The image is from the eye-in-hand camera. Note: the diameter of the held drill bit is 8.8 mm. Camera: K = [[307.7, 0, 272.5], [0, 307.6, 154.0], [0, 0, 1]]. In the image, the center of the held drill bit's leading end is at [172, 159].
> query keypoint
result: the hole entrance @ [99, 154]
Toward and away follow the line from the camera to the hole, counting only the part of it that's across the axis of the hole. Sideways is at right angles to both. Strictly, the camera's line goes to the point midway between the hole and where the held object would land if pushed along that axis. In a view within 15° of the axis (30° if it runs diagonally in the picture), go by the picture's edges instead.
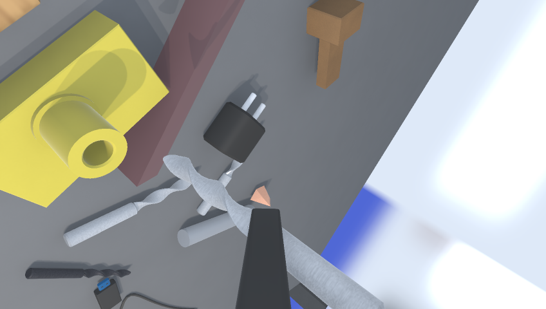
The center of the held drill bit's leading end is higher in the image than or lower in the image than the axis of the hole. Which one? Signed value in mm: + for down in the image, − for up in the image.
-17.3
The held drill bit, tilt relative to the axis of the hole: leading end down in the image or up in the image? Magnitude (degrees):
0°
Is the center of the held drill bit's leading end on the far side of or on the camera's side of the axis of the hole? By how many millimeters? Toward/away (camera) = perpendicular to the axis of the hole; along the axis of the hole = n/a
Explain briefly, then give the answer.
Leading end at [172, 159], hole at [99, 154]
Gap along the axis ≈ 14.5 mm
Pushed straight in, it lands at [152, 142]
Its miss has a component of 26.5 px away from the camera
Scale that way ≈ 1.88 px/mm
Offset = 26.5 / 1.88 = 14.1 mm
Answer: 14.1 mm to the far side
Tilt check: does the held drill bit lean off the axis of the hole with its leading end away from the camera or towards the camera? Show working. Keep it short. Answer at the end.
If it were straight, the held drill bit would be seen about 50° from end-on
It's seen about 39° from end-on
Its rear end leans 50 - 39 = 11° towards the camera, so its leading end points away from the camera
Answer: Away
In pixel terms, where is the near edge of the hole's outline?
[89, 146]
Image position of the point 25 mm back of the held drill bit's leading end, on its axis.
[206, 186]
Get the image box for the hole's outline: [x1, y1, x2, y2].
[84, 141, 114, 166]
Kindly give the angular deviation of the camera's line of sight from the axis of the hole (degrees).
41
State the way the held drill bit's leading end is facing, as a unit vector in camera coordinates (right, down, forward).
[-0.70, -0.39, 0.60]
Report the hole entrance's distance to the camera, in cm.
13.5 cm
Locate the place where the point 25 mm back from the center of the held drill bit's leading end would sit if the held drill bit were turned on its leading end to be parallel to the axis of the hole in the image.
[211, 192]
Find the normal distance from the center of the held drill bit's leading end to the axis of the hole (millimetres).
22.3
